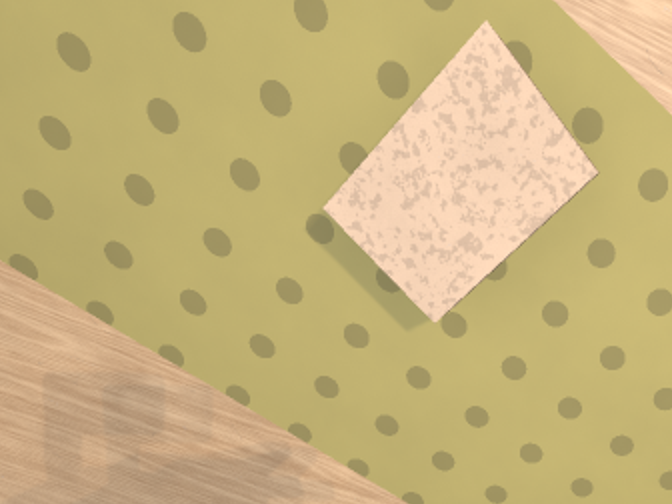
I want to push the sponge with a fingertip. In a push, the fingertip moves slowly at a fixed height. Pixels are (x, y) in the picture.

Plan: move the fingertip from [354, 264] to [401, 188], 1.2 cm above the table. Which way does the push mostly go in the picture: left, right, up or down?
up

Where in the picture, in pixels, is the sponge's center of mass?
[465, 189]

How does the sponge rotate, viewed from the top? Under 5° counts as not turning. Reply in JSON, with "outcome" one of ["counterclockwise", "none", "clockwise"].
{"outcome": "clockwise"}
